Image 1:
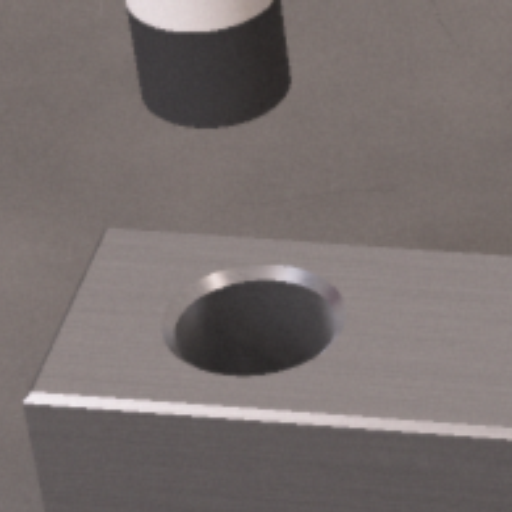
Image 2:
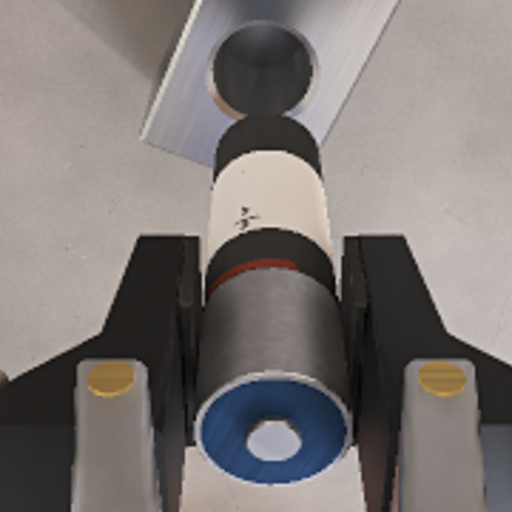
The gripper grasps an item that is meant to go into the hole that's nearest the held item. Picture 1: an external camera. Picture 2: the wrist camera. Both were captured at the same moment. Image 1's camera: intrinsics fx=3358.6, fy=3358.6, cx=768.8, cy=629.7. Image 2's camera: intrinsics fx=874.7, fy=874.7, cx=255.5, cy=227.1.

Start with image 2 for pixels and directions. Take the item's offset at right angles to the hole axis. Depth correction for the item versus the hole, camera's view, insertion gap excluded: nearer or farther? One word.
nearer
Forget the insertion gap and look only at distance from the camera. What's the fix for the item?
Move it toward the camera.
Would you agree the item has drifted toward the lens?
No
